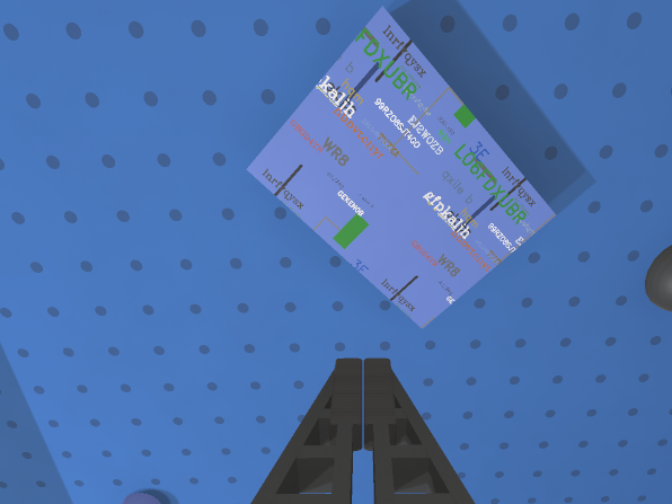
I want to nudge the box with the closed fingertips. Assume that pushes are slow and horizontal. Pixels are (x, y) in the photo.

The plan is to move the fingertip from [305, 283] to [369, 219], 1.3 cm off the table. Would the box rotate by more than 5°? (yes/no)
no
